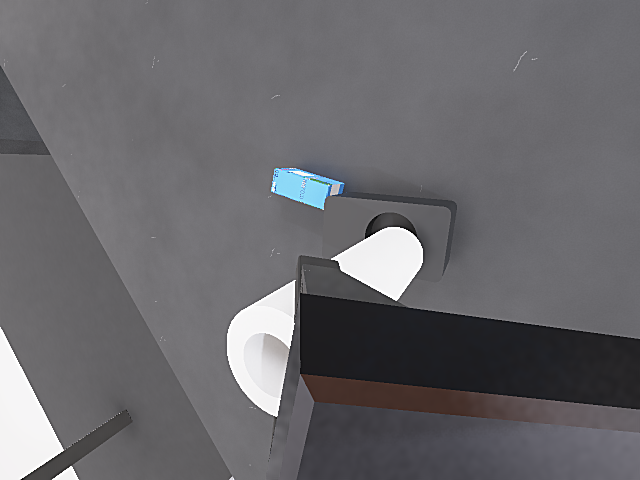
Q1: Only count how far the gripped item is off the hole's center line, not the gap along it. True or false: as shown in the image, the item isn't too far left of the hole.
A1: True

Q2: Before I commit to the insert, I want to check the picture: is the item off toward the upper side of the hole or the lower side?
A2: It's off toward the lower side in the picture.

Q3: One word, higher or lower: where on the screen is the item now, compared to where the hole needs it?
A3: lower

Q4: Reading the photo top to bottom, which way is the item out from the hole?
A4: Toward the bottom
